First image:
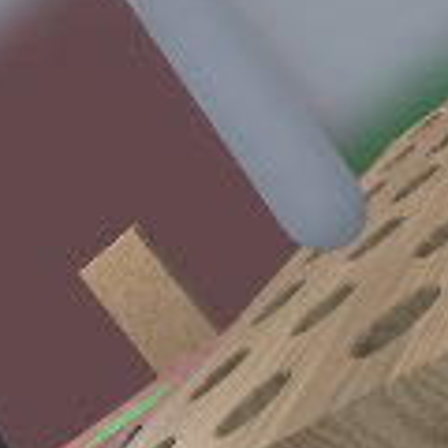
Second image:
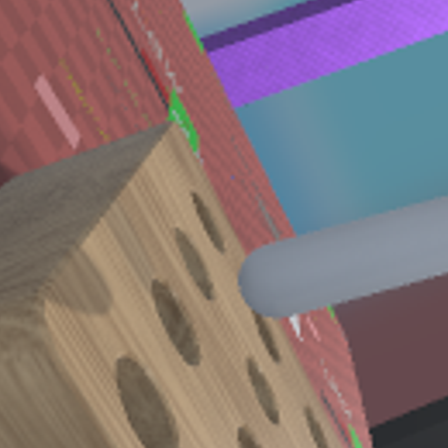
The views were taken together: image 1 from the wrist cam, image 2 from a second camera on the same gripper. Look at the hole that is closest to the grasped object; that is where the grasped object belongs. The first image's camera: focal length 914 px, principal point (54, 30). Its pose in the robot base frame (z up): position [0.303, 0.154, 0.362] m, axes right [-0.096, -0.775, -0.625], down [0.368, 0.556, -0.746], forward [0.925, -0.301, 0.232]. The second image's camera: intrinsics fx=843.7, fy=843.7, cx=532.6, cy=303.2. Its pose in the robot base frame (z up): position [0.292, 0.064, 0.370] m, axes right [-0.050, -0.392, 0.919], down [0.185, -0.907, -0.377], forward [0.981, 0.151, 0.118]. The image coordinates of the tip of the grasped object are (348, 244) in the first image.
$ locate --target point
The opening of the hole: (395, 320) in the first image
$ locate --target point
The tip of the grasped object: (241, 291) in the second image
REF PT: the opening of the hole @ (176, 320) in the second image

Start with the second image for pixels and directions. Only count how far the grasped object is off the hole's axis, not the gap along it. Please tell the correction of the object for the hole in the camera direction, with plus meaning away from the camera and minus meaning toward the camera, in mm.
+3.8 mm
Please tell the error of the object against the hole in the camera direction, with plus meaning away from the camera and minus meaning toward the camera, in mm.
-3.8 mm
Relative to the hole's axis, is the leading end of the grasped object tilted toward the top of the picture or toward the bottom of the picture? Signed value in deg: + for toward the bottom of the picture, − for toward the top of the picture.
-6
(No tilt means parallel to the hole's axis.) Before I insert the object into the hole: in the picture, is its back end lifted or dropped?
Dropped
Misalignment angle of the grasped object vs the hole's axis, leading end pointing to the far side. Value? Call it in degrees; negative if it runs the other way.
3
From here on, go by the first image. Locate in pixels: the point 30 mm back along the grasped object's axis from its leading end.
(217, 57)
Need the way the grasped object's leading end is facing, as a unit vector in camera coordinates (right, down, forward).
[0.53, 0.81, -0.25]
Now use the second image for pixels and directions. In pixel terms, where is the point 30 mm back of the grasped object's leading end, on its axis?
(430, 238)
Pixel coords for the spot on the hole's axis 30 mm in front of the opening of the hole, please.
(357, 250)
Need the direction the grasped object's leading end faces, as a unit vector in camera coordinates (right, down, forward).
[-0.96, 0.27, -0.09]
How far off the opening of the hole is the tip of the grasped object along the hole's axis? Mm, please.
11.5 mm
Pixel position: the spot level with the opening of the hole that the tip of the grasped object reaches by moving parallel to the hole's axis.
(168, 319)
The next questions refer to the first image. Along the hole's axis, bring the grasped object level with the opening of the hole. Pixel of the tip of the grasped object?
(410, 315)
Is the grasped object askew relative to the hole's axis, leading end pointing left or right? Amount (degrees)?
Left, 6°
